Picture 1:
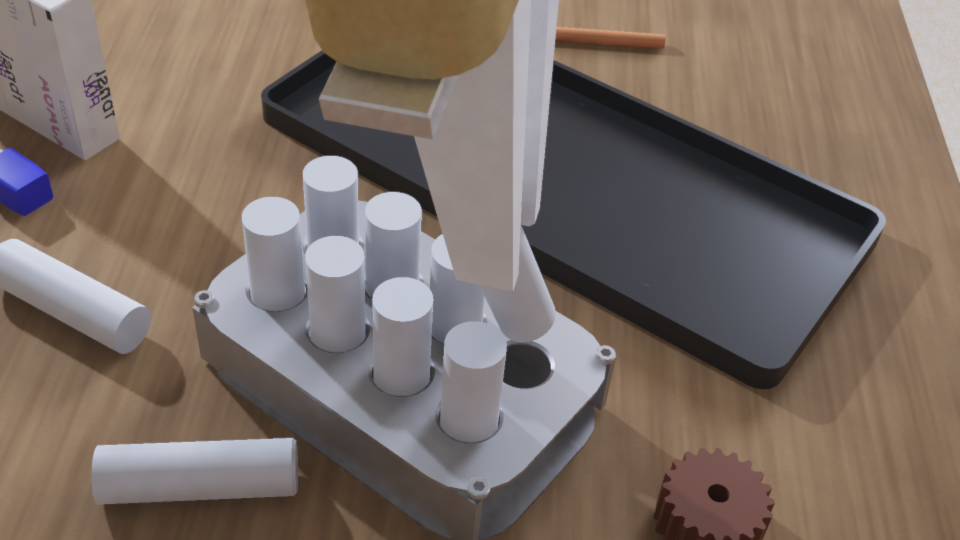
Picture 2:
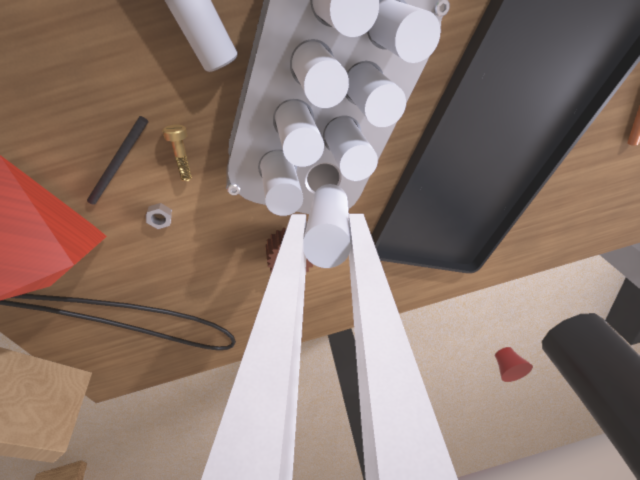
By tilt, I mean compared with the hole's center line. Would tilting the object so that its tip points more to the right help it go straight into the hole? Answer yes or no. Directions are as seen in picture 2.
no
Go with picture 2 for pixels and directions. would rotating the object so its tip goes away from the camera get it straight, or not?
no
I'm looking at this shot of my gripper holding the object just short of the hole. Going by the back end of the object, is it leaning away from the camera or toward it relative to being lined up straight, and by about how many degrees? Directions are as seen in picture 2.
Toward the camera, 20°
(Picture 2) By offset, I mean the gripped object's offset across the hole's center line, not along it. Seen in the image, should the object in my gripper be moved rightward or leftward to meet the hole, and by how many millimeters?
Rightward, 1 mm
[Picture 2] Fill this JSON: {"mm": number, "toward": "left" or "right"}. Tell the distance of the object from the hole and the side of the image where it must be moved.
{"mm": 1, "toward": "right"}
